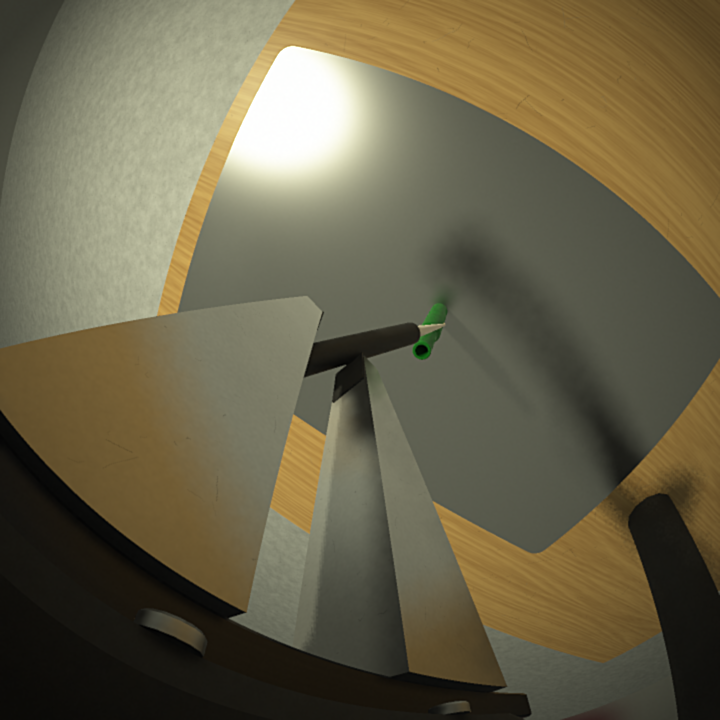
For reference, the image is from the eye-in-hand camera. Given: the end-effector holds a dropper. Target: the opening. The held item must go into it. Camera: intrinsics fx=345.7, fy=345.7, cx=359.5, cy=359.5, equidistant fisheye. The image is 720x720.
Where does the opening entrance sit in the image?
(421, 350)
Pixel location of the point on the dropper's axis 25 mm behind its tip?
(422, 330)
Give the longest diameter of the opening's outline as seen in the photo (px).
13
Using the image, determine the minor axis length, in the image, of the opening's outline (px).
13
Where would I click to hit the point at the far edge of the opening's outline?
(419, 356)
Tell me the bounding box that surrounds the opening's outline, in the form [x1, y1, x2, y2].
[415, 344, 428, 357]
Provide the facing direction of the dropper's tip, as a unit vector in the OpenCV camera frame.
[0.65, -0.20, 0.73]
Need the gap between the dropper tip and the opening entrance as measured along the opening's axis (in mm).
0
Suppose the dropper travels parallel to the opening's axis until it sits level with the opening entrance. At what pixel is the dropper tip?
(444, 324)
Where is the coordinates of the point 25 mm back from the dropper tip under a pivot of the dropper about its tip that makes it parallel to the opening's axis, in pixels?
(441, 335)
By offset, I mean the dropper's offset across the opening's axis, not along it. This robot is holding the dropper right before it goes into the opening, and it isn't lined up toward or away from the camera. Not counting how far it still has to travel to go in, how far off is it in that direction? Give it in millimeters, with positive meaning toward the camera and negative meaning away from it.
+20 mm
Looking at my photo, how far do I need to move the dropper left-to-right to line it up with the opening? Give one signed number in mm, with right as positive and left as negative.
-7 mm
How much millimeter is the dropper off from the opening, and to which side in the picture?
7 mm to the right
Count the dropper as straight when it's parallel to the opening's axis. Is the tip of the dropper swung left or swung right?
It's swung right.
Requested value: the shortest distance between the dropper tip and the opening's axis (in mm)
21
